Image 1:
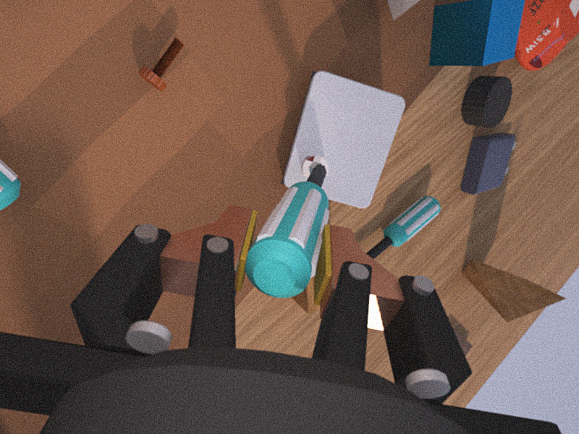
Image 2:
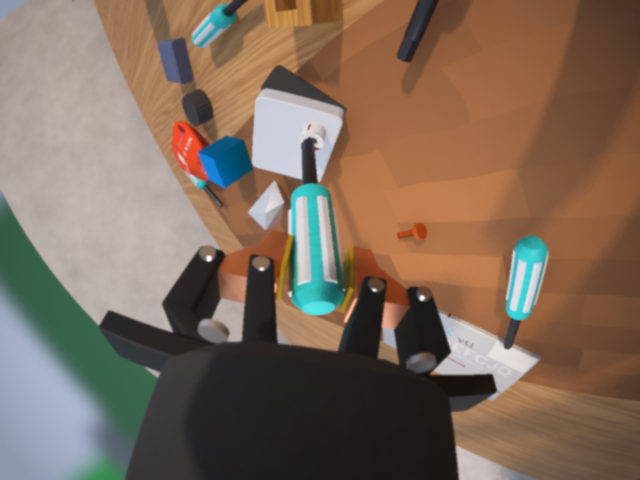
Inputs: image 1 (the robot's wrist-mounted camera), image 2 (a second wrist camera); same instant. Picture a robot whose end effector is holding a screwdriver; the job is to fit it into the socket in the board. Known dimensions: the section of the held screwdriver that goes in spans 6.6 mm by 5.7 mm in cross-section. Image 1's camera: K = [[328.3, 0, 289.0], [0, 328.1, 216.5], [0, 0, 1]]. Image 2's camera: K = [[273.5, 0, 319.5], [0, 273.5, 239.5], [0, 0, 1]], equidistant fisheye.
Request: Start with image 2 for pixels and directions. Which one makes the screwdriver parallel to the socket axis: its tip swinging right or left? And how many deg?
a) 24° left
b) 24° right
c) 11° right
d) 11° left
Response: c
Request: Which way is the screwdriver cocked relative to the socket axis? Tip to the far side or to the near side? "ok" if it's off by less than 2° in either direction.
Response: Far side
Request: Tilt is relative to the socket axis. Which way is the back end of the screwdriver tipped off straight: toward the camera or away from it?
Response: The back end is tipped toward the camera.
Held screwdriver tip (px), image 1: (319, 170)
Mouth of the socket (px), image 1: (315, 169)
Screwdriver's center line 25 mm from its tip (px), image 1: (312, 188)
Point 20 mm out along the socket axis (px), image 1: (322, 174)
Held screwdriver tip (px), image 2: (307, 143)
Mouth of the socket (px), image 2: (311, 141)
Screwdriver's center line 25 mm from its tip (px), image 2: (309, 173)
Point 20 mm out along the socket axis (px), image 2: (303, 170)
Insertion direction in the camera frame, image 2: [0.18, -0.87, 0.46]
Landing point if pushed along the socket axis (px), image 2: (308, 141)
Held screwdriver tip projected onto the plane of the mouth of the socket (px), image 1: (319, 170)
